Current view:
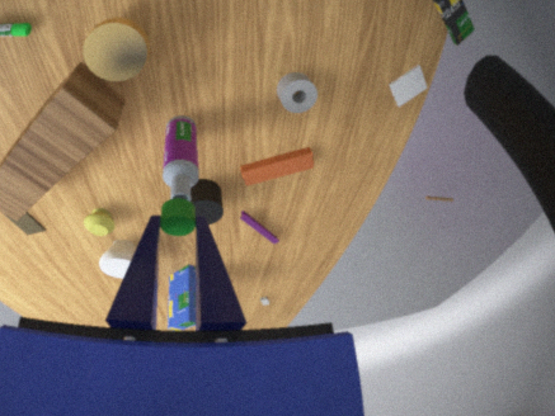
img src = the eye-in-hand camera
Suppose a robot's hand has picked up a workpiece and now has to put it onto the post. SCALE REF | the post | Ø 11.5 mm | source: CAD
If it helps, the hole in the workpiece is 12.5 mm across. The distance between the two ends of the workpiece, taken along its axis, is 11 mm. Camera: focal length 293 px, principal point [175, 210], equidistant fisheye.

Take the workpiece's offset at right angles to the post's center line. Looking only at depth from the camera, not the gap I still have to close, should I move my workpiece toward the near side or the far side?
Toward the far side.
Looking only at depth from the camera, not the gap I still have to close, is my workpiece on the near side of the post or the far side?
It's on the near side.
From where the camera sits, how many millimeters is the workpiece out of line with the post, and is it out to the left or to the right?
1.3 mm, to the left
